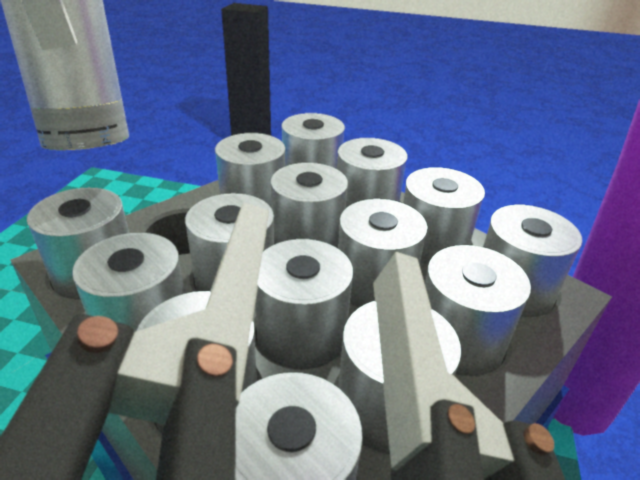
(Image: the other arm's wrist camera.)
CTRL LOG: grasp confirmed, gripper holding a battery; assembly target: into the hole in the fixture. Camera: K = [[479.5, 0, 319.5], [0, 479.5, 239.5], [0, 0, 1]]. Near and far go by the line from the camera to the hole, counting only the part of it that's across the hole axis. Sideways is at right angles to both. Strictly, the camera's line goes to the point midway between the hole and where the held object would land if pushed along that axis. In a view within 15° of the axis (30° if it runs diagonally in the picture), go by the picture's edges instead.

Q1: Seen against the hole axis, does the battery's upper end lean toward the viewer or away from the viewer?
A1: Away

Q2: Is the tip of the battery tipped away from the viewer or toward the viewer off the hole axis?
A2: Toward
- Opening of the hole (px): (182, 230)
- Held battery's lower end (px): (86, 141)
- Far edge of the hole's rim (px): (176, 211)
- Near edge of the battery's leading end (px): (85, 149)
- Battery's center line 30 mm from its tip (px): (68, 63)
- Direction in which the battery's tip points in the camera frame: [0.04, 0.91, 0.41]
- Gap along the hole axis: 44 mm
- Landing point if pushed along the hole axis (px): (110, 228)
